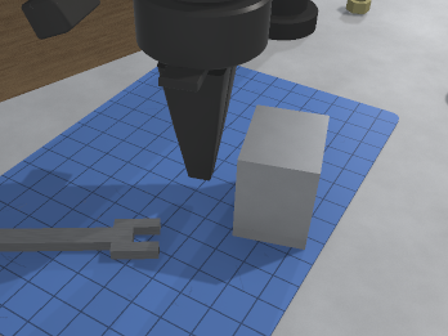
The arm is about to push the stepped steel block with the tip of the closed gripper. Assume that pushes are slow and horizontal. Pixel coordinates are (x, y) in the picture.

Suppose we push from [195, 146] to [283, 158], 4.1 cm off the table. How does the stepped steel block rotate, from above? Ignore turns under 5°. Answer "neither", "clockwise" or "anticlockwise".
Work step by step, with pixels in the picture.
In the picture, it goes mostly right.
The center of mass is at [282, 171]. Projected to the push's height, it's at [284, 157].
The push's line passes through the center of mass.
Pushing right, through the center of mass, slides it with almost no turn.
Answer: neither
